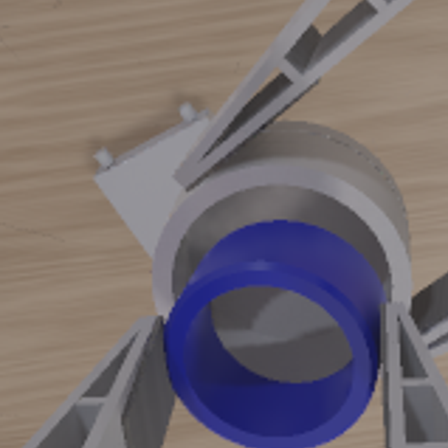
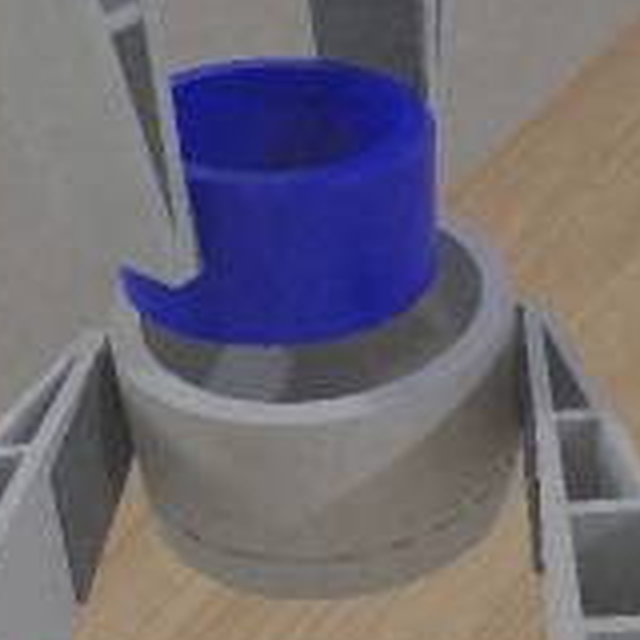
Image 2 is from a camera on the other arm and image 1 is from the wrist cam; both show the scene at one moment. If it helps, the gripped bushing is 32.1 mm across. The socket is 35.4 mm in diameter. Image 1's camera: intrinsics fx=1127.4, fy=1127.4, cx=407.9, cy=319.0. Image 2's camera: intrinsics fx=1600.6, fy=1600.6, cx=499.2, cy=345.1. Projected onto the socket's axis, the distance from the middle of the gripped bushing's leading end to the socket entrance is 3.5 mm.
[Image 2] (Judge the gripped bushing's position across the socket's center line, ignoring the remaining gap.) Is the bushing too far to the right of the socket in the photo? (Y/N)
N
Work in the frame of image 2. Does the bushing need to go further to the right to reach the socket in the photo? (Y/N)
Y
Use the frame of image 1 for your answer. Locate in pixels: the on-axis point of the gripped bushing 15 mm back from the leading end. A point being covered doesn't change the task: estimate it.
[270, 359]
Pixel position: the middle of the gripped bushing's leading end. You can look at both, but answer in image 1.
[288, 313]
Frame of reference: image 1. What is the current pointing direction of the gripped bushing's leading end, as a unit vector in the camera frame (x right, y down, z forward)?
[0.09, -0.45, 0.89]
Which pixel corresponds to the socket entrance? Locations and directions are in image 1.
[282, 288]
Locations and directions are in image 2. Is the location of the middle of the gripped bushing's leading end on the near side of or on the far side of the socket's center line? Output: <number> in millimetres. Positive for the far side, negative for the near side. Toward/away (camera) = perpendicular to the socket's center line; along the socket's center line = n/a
1
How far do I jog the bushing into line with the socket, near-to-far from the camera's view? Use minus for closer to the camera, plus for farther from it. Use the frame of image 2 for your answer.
-1 mm
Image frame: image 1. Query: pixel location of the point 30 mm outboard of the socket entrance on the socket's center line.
[265, 381]
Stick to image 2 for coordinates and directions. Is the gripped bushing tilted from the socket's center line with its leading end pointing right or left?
Left
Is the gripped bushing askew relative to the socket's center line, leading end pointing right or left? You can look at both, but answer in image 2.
Left
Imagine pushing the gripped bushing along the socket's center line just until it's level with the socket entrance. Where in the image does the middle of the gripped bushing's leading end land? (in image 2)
[284, 292]
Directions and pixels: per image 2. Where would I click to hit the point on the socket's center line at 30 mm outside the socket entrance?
[273, 29]
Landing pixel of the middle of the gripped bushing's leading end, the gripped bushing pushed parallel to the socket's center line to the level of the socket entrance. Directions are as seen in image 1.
[290, 304]
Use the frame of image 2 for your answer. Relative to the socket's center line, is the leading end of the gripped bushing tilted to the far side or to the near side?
Near side
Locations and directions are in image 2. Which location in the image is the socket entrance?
[311, 296]
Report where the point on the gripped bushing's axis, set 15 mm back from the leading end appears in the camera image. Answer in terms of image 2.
[272, 129]
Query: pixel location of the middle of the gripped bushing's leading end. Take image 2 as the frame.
[280, 264]
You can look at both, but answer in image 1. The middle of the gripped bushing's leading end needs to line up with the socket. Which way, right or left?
Left
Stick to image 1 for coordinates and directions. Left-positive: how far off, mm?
-2 mm
